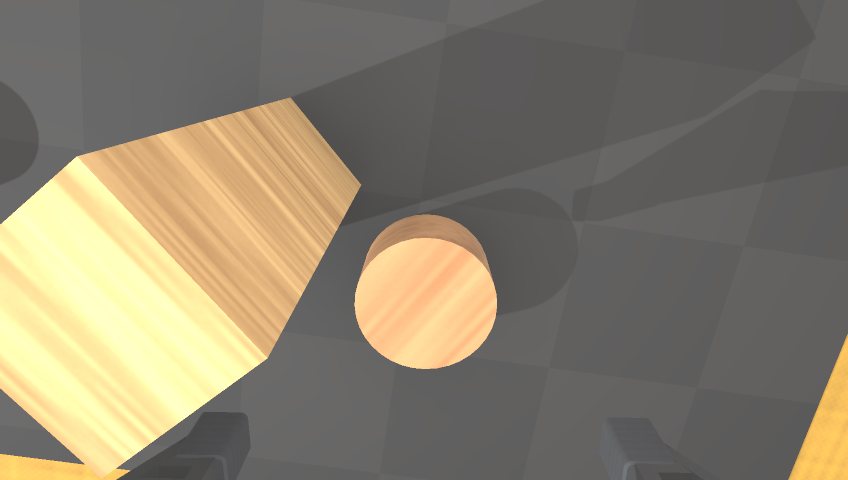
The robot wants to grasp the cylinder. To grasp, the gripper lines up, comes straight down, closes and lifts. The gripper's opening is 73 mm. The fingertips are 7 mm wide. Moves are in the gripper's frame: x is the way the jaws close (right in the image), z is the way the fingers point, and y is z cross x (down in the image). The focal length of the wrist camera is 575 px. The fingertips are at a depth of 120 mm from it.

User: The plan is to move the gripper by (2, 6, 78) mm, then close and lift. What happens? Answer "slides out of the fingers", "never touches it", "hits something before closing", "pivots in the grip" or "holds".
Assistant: holds
